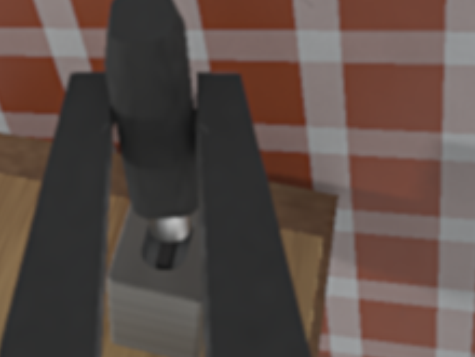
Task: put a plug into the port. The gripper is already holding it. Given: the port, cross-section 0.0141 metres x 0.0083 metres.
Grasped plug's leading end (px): [170, 212]
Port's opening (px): [167, 238]
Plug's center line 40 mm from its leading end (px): [145, 45]
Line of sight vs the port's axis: 36 degrees
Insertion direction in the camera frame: [0.07, 0.71, 0.70]
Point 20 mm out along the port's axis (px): [168, 167]
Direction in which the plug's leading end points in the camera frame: [0.16, 0.73, 0.66]
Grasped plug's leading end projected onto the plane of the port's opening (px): [169, 229]

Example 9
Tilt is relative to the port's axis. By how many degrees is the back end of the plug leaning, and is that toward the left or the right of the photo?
6°, toward the left.

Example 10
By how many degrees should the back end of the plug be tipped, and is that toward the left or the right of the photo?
6°, toward the right.

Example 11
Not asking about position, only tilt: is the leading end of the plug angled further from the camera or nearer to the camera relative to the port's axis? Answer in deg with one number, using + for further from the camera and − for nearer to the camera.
-2

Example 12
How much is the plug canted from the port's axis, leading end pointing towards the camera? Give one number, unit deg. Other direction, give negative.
2

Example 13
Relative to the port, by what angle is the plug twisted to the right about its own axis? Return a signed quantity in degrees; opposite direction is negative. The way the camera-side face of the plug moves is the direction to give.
13

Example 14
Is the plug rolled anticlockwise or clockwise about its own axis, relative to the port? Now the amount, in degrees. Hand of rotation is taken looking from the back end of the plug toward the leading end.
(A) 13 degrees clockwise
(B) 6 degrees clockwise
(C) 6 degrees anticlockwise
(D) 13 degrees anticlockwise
D

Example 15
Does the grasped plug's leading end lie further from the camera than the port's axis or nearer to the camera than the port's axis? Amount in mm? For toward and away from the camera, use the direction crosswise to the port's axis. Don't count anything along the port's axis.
Further, 1.9 mm

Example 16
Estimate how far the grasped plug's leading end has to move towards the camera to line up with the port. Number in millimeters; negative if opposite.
1.9
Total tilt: 6 degrees
